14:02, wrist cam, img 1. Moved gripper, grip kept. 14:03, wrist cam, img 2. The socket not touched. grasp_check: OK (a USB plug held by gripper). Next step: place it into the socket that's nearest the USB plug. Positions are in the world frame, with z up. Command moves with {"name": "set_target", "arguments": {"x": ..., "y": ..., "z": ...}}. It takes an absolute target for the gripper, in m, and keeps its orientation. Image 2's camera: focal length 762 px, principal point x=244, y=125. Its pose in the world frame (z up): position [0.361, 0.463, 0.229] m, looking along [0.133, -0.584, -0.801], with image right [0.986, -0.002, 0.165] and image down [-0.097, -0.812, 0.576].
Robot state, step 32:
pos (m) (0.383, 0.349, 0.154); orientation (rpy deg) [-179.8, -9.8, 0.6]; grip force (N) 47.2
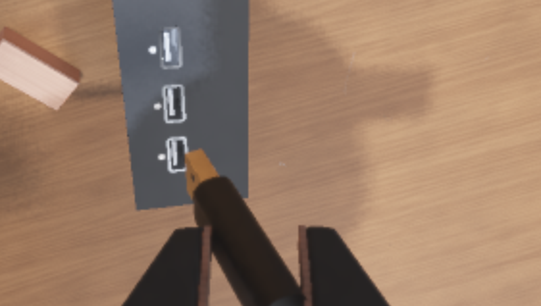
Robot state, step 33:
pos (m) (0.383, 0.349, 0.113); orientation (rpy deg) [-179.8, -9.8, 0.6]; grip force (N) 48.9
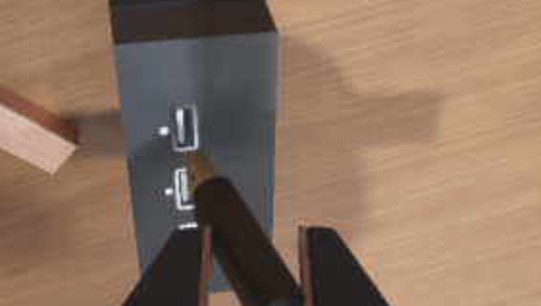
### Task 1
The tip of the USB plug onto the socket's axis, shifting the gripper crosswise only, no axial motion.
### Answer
{"name": "set_target", "arguments": {"x": 0.382, "y": 0.352, "z": 0.113}}
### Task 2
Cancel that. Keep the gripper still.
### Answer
{"name": "set_target", "arguments": {"x": 0.383, "y": 0.349, "z": 0.113}}
